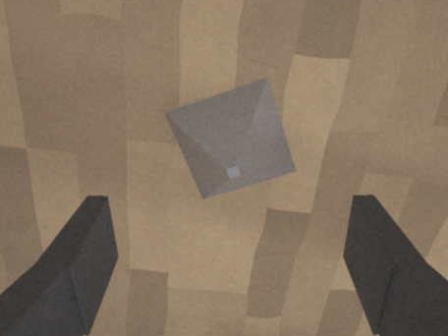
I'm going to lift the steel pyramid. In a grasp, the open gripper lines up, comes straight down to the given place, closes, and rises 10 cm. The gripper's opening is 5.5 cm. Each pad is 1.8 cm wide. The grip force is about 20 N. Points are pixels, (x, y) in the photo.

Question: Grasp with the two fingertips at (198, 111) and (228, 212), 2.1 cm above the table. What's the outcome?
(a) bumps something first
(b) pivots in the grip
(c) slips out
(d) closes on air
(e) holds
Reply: c
